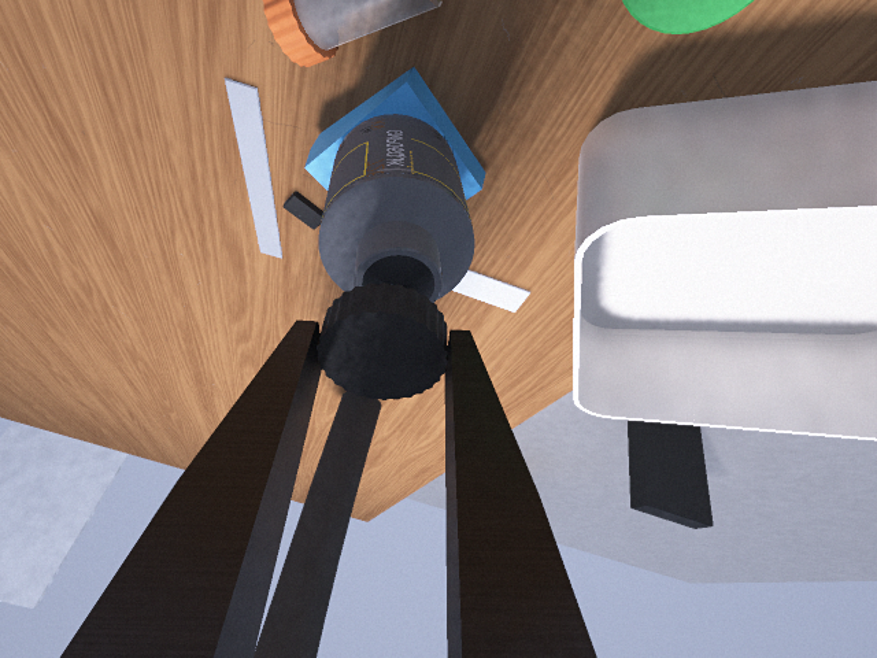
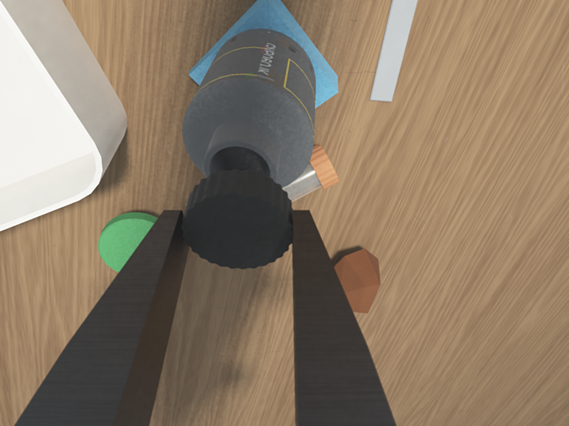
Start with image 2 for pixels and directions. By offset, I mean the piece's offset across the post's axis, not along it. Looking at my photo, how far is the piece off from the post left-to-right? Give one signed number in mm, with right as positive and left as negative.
+3.9 mm

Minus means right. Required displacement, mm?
3.9 mm

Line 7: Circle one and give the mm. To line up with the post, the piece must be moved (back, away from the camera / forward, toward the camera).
Back, away from the camera, 1.2 mm

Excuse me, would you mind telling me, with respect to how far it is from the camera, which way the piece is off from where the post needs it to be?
Too near the camera

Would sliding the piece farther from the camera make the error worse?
No

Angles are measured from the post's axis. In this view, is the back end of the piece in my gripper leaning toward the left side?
No
